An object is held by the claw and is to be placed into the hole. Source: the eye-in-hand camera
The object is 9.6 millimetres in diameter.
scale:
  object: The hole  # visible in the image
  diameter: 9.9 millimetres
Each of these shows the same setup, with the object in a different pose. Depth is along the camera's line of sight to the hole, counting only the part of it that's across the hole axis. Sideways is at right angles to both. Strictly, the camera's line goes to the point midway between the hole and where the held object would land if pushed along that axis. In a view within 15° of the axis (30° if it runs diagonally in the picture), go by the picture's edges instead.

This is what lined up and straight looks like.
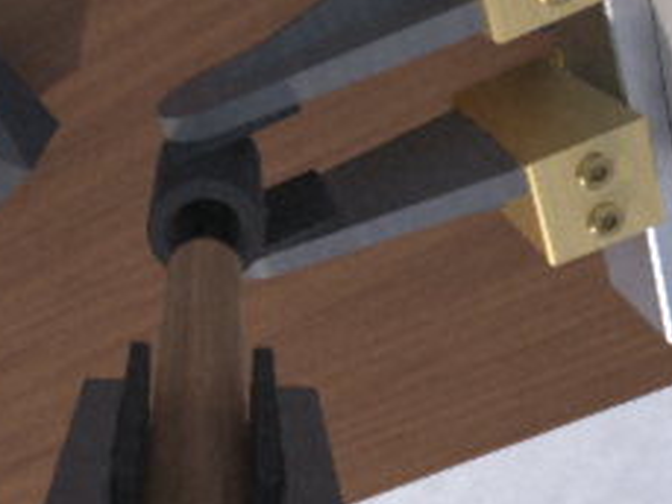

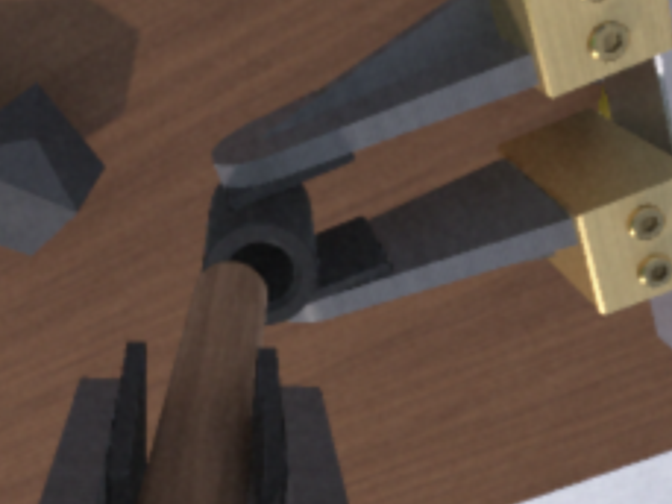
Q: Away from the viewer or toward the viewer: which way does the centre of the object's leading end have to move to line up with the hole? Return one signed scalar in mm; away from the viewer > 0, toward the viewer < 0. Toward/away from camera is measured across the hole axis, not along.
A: 2.7
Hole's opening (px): (259, 276)
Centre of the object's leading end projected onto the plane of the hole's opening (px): (232, 258)
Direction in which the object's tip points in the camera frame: [0.11, -0.44, 0.89]

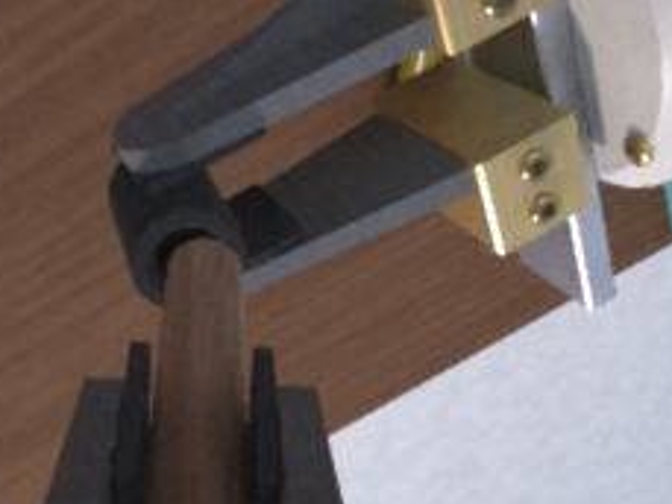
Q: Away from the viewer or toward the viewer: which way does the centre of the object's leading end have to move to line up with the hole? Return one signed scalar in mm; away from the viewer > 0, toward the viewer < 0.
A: 3.2
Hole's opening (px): (189, 261)
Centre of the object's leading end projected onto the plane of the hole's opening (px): (191, 239)
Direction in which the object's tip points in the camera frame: [0.03, -0.53, 0.85]

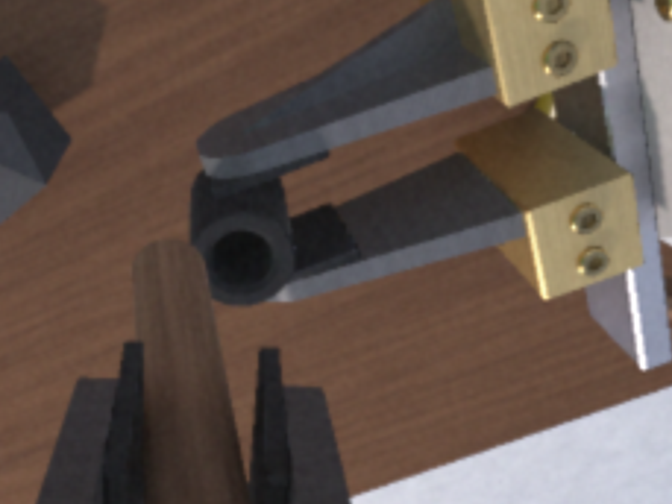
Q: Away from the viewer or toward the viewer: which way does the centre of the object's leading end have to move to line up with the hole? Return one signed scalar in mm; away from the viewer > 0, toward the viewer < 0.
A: 10.9
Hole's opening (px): (241, 261)
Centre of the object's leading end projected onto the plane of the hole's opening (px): (173, 198)
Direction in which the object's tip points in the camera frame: [-0.08, -0.53, 0.84]

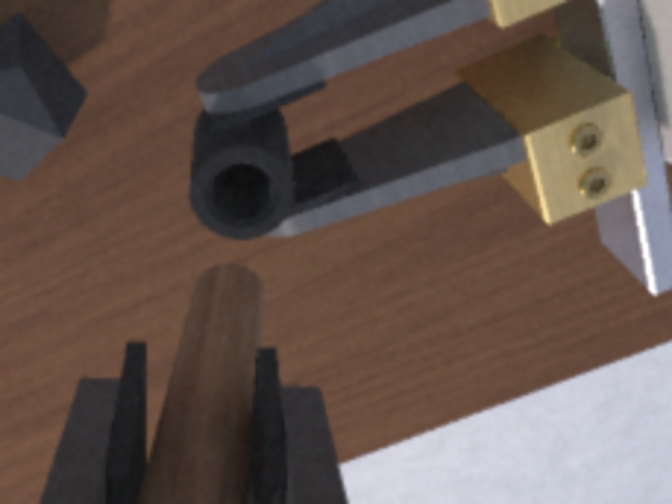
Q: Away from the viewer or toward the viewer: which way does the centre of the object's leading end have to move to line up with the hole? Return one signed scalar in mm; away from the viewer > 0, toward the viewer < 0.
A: 0.3
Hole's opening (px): (242, 194)
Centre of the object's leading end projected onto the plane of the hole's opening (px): (229, 193)
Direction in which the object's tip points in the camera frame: [0.11, -0.43, 0.90]
